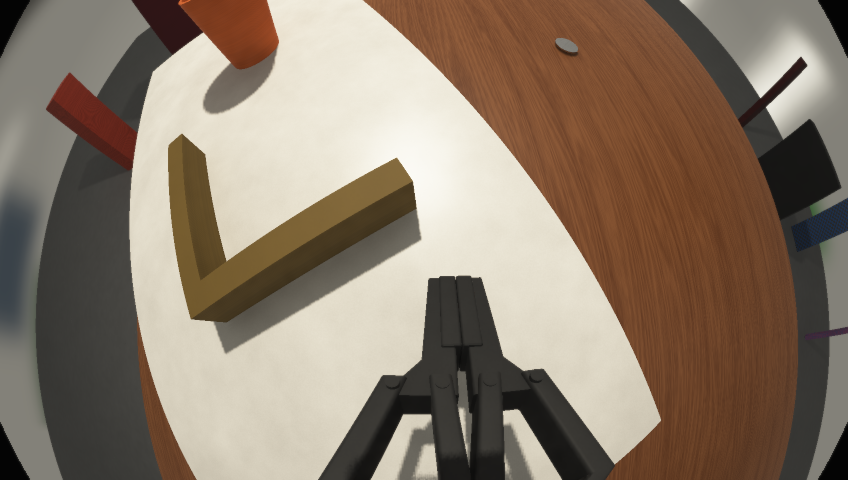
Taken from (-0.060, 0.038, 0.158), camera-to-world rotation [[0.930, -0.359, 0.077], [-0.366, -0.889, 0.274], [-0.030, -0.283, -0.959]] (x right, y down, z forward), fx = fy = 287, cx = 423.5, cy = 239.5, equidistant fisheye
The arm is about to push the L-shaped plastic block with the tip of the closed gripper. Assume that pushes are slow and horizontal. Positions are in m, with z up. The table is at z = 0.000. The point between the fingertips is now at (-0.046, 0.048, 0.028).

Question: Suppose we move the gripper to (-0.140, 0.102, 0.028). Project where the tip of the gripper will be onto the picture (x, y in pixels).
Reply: (251, 256)

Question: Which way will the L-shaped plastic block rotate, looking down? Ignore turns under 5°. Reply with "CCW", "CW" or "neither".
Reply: neither
